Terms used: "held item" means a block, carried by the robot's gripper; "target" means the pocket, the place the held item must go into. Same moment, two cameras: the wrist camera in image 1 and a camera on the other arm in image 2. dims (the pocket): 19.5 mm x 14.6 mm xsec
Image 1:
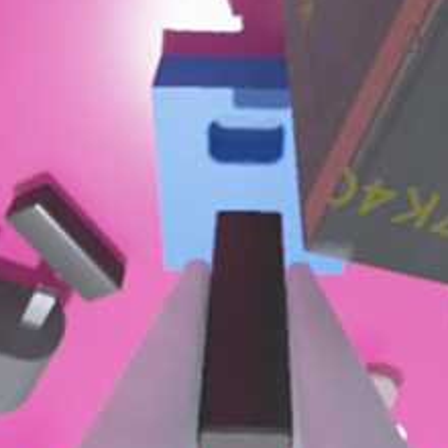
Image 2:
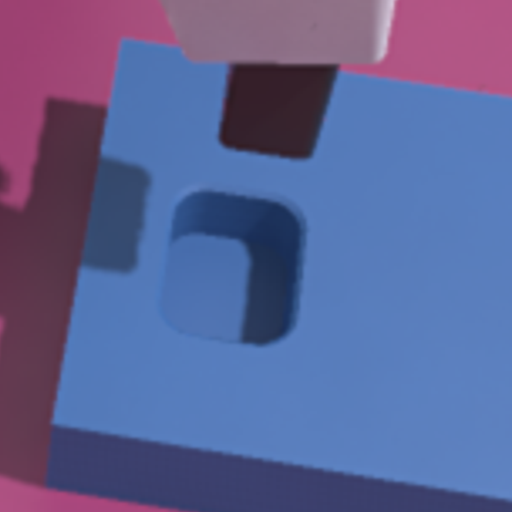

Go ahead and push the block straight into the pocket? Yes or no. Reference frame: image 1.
Yes. It's lined up and straight, so guide it straight in.
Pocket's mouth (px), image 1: [246, 142]
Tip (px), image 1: [249, 223]
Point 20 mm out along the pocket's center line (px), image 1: [244, 198]
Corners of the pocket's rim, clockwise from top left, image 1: [208, 118], [285, 120], [282, 164], [209, 162]
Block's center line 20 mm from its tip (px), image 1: [247, 306]
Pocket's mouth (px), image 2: [232, 262]
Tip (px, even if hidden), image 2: [271, 100]
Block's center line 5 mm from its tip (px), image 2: [279, 68]
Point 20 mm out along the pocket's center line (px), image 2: [259, 155]
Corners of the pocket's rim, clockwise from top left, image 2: [178, 182], [304, 201], [289, 347], [156, 325]
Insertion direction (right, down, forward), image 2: [-0.03, 0.49, 0.87]
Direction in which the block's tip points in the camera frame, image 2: [-0.03, 0.49, 0.87]
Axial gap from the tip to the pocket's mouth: 27.6 mm
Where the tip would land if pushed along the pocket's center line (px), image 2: [232, 254]
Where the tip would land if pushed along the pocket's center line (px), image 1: [250, 141]
